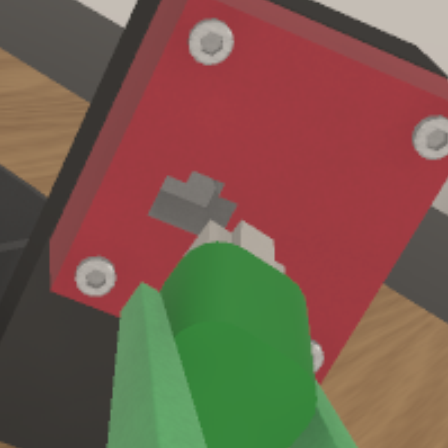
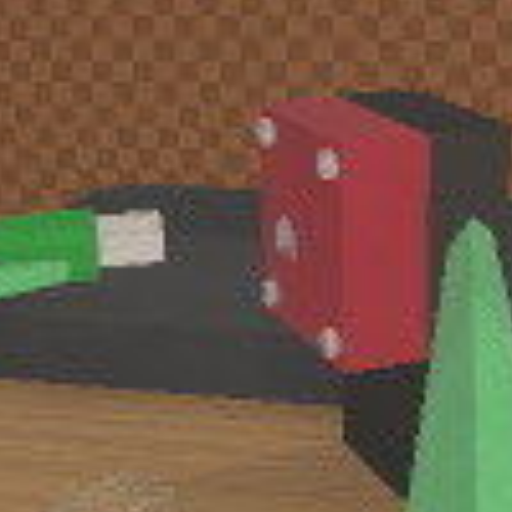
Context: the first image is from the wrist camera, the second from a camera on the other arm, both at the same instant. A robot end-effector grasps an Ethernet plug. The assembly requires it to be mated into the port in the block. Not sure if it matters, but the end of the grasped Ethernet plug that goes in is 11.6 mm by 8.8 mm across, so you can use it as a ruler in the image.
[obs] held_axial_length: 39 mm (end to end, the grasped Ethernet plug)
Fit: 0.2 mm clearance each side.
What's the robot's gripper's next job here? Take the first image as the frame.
Swing the Ethernet plug's rear end 6.8 degrees right and 5.9 degrees away from the camera, pivoting on its leading end. Turn it 8.0 degrees counterclockwise, as seen from its rear end. Shift the Ethernet plug 3 mm left and 4 mm away from the camera. Then push it straight in.
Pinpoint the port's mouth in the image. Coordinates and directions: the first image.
(192, 209)
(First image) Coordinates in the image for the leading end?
(232, 262)
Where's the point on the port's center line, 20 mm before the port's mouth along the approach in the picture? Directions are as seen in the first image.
(207, 262)
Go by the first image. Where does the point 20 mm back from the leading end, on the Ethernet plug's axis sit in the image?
(231, 322)
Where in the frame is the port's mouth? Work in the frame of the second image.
(286, 240)
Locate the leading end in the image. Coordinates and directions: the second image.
(161, 237)
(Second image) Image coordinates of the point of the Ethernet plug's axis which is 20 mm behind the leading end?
(74, 245)
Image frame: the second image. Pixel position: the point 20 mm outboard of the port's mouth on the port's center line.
(205, 252)
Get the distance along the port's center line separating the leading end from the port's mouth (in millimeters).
30 mm
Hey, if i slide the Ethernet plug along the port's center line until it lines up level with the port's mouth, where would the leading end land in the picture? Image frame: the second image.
(285, 220)
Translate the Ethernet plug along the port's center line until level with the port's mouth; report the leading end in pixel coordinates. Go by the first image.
(206, 181)
